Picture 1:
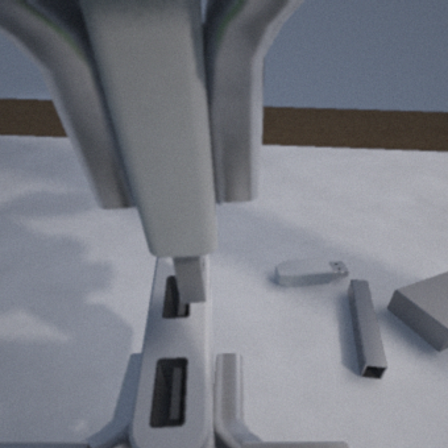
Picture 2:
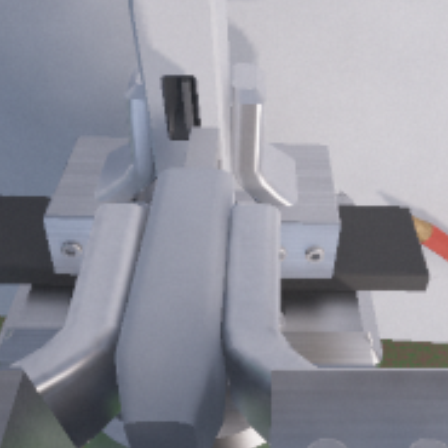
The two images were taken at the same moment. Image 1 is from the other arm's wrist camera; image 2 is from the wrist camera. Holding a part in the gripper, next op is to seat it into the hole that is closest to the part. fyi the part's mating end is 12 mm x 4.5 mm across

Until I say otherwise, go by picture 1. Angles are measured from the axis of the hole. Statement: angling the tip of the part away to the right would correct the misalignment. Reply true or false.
false

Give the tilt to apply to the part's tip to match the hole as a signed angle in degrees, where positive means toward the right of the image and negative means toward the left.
-2°

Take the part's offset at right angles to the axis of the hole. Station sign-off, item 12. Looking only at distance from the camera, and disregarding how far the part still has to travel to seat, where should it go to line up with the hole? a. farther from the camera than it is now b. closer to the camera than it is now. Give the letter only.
a

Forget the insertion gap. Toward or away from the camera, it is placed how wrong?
Too much toward the camera
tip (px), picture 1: (194, 281)
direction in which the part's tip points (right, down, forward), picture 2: [-0.01, -0.63, 0.78]
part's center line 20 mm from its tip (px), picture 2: (193, 254)
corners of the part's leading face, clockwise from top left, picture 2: (190, 126), (220, 126), (224, 184), (196, 184)
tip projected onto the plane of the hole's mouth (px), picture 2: (210, 128)
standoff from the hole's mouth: 7.4 mm
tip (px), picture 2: (208, 156)
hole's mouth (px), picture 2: (182, 109)
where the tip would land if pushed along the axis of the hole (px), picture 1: (198, 308)
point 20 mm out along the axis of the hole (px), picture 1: (162, 210)
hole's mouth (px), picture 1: (177, 295)

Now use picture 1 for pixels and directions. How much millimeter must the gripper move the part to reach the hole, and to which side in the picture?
3.8 mm to the left
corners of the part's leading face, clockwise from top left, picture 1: (184, 262), (206, 260), (206, 303), (181, 304)
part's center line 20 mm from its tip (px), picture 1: (178, 177)
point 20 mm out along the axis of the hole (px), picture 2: (167, 194)

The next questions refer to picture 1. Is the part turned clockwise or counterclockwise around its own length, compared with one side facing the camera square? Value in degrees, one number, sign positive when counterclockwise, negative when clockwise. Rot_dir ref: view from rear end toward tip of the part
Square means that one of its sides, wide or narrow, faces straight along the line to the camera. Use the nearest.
-7

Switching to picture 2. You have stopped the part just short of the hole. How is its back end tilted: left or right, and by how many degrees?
Left, 2°

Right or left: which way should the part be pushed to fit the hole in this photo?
It should be pushed to the left.

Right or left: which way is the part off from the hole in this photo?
It's off to the right.
